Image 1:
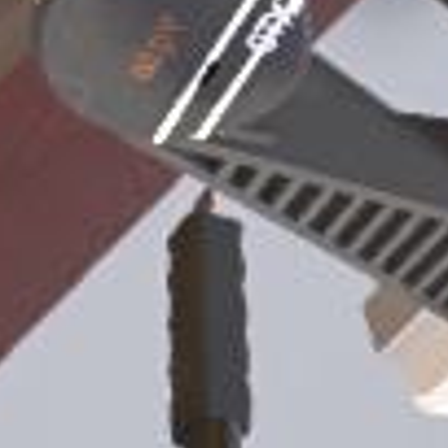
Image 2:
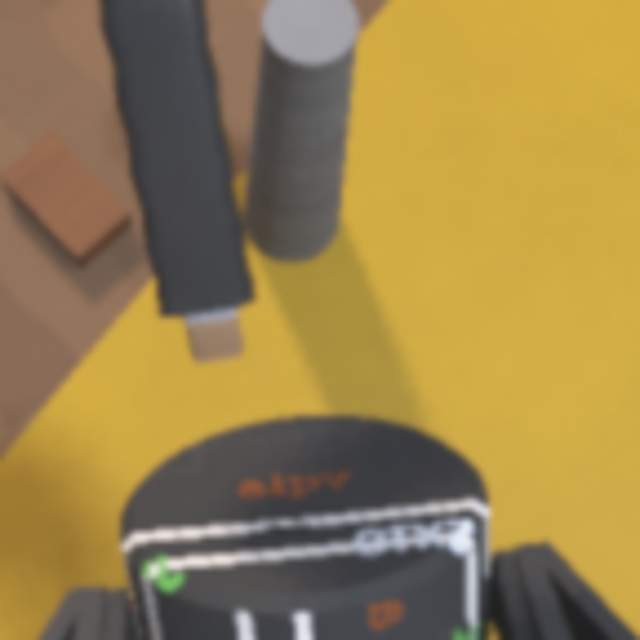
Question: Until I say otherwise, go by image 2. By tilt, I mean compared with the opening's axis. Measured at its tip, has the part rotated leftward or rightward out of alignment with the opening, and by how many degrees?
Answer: Rightward, 3°
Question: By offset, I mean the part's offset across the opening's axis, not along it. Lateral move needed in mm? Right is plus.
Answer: 4.0 mm
